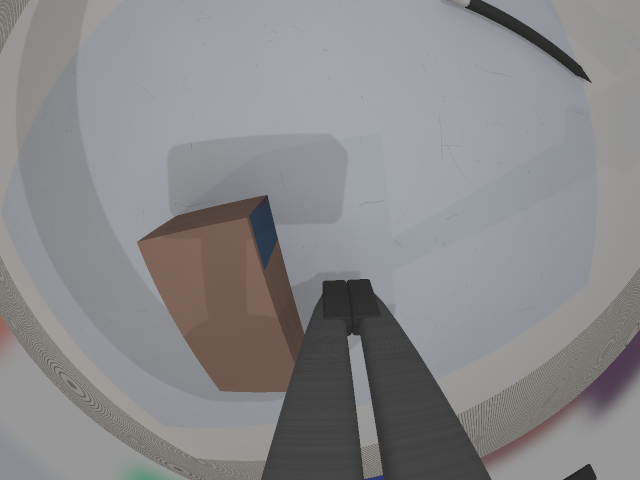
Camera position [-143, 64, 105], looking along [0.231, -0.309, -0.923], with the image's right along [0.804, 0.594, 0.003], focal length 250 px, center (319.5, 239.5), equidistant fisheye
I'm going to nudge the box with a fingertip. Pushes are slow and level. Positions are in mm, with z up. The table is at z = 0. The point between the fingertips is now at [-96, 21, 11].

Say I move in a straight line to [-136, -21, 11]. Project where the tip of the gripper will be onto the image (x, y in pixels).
[228, 302]

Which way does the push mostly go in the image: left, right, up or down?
left

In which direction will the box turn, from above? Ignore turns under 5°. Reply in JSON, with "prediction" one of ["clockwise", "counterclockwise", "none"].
{"prediction": "none"}

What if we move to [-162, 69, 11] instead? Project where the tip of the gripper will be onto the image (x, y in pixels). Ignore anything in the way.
[285, 100]

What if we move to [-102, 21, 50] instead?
[341, 345]
